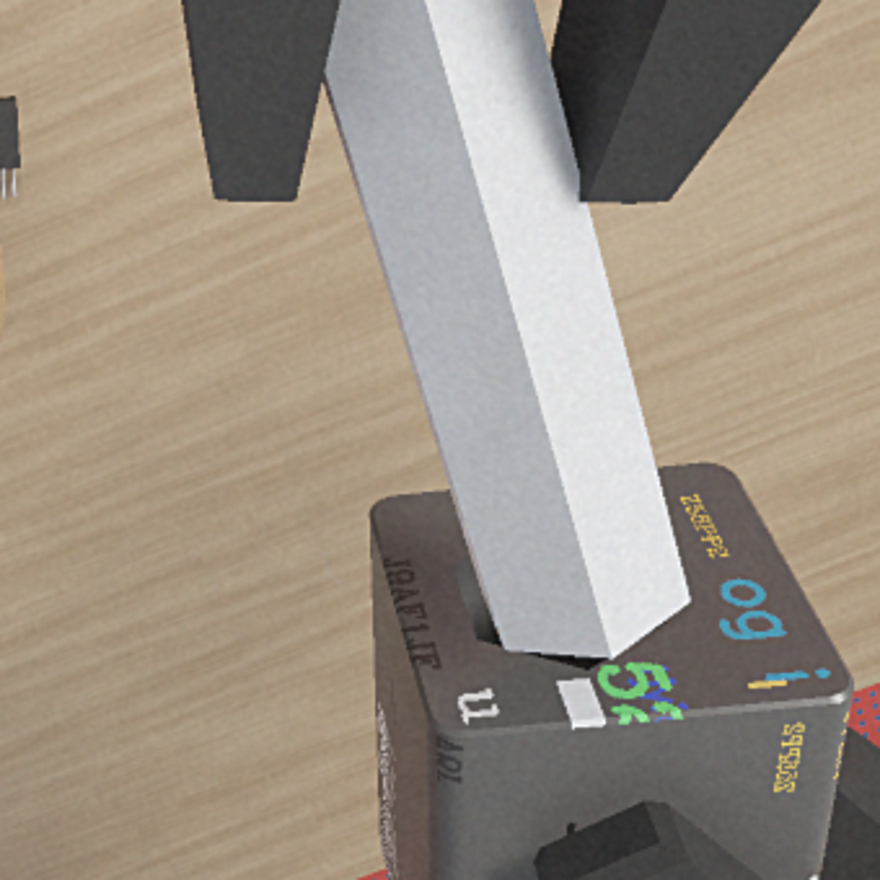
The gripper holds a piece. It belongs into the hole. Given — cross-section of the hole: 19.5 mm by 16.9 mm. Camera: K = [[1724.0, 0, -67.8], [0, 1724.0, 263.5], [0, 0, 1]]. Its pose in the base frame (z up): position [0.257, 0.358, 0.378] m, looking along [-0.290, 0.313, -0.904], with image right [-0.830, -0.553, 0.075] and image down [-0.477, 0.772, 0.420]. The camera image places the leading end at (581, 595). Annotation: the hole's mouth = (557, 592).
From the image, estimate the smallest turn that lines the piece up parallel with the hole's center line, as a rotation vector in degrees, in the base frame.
[-7, -9, -11]

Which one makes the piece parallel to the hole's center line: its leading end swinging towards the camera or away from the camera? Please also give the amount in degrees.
Away, 6°

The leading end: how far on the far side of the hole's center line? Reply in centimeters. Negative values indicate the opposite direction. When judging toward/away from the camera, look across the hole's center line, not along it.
-0.84

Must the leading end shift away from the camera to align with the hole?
Yes

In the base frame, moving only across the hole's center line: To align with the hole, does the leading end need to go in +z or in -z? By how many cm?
-z, 0.85 cm

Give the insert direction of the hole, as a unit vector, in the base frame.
[-0.68, 0.72, -0.13]

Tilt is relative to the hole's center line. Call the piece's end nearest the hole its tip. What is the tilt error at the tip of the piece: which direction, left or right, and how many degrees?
Right, 15°

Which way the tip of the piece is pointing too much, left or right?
It points too much to the right.

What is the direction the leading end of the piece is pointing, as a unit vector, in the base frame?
[-0.81, 0.58, 0.07]

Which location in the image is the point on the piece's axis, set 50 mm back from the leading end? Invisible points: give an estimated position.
(431, 70)

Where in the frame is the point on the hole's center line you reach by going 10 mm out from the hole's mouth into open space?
(560, 511)

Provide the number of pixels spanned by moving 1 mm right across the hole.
11.5

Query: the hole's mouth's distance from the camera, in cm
17.3 cm

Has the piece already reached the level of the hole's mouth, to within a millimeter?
No

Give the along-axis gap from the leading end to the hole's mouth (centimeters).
0.81 cm

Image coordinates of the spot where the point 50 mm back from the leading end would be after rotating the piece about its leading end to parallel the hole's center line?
(611, 80)
